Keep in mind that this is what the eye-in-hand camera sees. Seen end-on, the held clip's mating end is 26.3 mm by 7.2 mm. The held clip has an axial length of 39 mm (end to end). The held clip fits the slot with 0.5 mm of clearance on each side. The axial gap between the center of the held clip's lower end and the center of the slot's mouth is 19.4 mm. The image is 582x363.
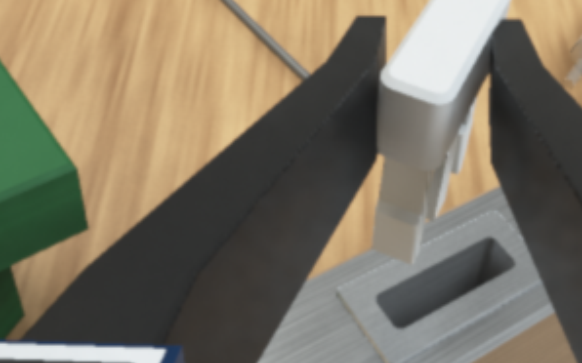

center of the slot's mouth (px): [447, 280]
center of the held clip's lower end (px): [418, 204]
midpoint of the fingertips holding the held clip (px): [438, 64]
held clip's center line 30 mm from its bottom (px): [443, 71]
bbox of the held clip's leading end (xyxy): [370, 151, 462, 265]
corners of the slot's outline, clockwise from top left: [372, 296], [491, 234], [518, 265], [398, 332]
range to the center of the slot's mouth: 16.8 cm
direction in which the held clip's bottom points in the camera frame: [-0.13, 0.75, 0.65]
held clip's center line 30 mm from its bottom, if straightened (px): [443, 71]
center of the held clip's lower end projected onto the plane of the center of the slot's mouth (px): [406, 274]
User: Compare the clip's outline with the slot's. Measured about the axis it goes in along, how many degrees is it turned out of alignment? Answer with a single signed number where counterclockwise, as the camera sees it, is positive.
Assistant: +33 degrees
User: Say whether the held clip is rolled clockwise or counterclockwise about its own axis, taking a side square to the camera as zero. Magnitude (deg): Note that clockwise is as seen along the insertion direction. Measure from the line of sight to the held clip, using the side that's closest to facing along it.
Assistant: clockwise, 13 degrees
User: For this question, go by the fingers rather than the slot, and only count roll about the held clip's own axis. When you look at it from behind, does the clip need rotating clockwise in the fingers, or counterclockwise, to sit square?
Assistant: counterclockwise
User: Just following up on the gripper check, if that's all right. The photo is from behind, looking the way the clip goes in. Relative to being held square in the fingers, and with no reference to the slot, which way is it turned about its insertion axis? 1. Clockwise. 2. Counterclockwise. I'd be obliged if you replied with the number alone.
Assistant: 1
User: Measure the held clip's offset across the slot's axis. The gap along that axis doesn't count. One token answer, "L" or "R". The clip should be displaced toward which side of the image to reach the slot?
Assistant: R
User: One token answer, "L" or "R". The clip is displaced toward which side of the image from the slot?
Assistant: L
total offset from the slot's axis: 8 mm
